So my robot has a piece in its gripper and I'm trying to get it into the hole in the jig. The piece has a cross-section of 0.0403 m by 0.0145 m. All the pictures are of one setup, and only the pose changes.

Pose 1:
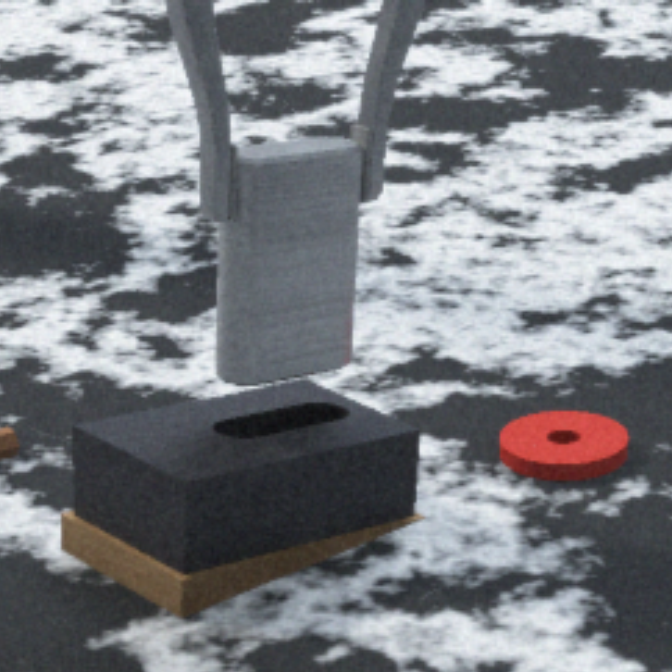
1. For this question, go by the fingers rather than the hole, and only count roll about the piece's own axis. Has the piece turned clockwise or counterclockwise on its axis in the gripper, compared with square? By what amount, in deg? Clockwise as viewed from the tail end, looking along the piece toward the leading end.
0.0 degrees

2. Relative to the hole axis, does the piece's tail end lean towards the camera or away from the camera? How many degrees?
0.0 degrees

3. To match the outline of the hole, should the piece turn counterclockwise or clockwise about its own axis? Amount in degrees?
0.0 degrees
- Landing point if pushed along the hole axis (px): [282, 419]

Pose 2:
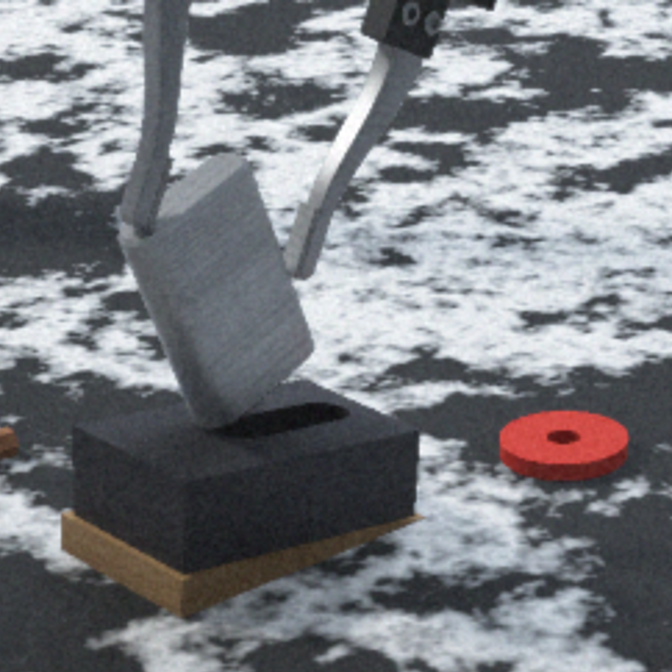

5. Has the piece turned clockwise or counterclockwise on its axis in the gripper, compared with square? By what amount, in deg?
4.0 degrees counterclockwise

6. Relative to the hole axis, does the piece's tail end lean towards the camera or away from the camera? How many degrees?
16.1 degrees towards

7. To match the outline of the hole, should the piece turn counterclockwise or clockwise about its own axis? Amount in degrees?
4.5 degrees clockwise
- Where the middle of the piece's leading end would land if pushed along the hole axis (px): [254, 416]

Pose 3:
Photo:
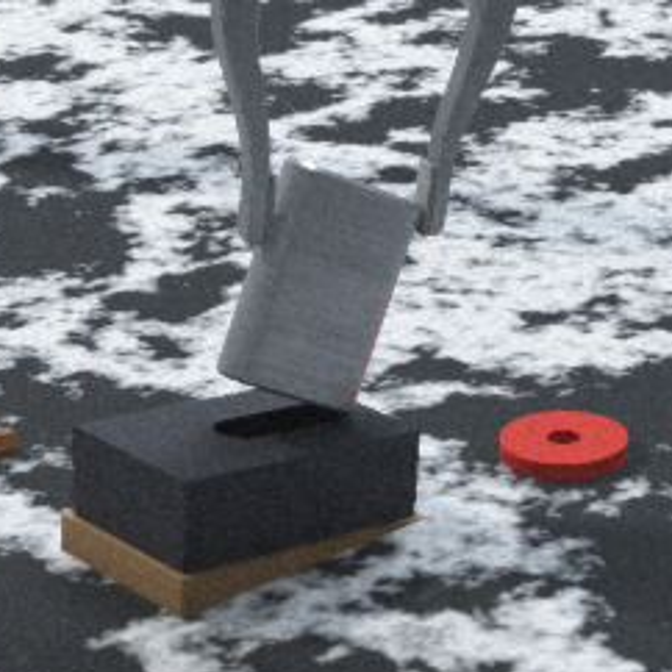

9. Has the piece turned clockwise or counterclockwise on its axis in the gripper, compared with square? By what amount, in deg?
0.5 degrees counterclockwise

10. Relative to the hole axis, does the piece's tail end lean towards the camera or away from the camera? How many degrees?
13.0 degrees away

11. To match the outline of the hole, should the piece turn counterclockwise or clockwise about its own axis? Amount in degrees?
11.1 degrees counterclockwise
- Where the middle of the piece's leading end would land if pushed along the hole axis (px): [282, 420]

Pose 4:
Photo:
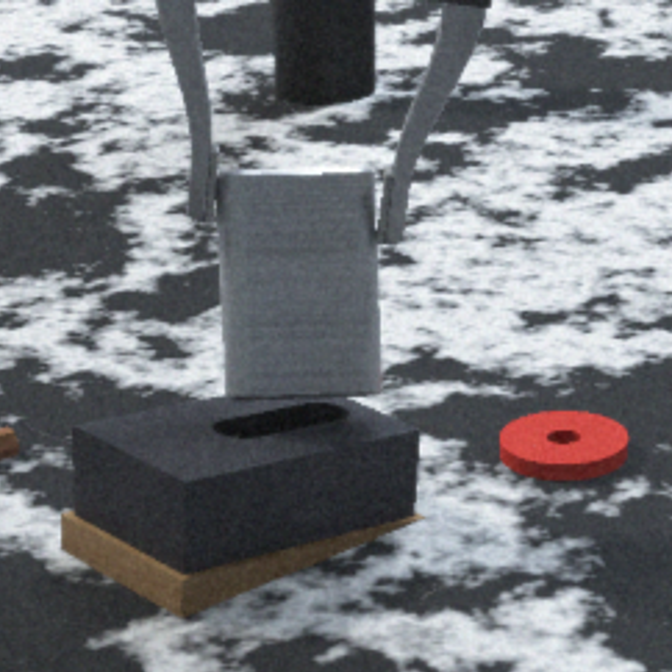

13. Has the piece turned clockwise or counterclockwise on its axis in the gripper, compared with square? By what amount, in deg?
4.0 degrees counterclockwise

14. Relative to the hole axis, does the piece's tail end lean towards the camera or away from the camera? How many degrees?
16.1 degrees away

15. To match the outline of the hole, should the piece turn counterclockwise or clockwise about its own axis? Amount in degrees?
33.4 degrees counterclockwise
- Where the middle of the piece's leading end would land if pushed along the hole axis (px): [303, 423]

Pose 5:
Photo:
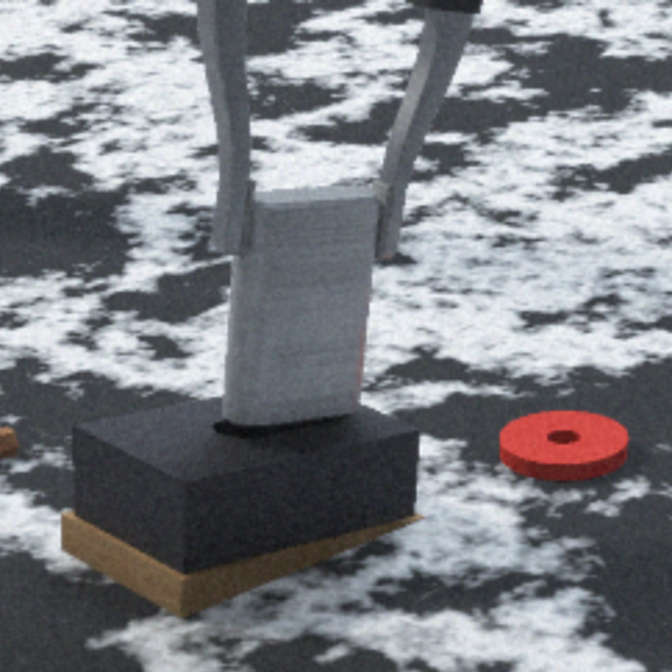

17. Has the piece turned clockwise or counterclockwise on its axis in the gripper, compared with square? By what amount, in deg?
0.1 degrees counterclockwise

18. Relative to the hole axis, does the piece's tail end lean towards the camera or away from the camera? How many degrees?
1.1 degrees away

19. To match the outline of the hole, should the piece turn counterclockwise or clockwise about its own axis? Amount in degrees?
2.3 degrees counterclockwise
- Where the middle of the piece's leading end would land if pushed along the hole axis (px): [290, 424]

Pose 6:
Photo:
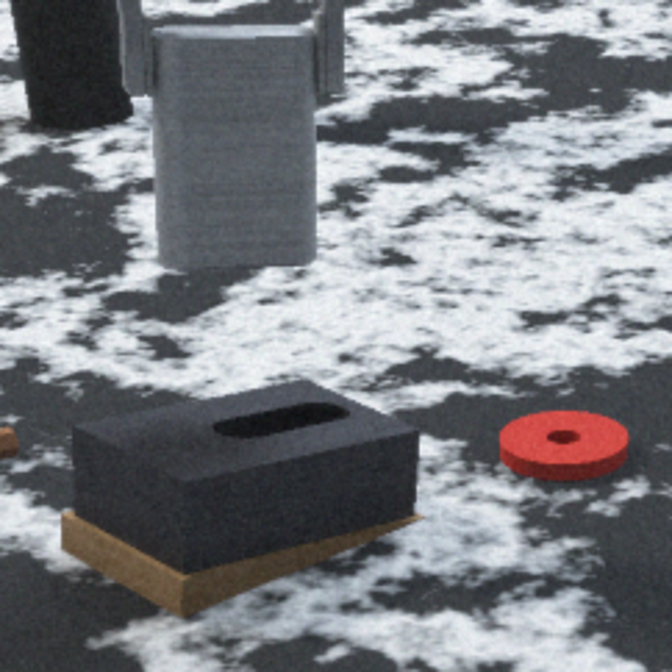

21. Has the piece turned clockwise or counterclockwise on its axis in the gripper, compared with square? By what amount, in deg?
0.0 degrees

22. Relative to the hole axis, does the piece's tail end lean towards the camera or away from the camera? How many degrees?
4.0 degrees away

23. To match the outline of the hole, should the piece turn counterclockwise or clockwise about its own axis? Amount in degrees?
26.4 degrees counterclockwise
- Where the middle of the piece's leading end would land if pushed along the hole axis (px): [233, 414]
